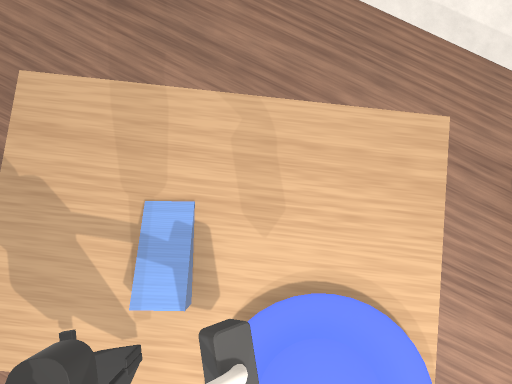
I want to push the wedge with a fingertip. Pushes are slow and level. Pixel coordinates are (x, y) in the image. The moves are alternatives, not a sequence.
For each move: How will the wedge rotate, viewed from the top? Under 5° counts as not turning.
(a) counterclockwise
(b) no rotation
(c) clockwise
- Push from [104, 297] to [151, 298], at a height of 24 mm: a
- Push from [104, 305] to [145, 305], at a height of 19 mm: a
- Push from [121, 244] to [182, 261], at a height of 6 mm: c
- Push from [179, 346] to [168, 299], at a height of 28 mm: b
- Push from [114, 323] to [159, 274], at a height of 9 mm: a
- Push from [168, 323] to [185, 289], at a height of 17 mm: a
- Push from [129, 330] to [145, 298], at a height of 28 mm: b
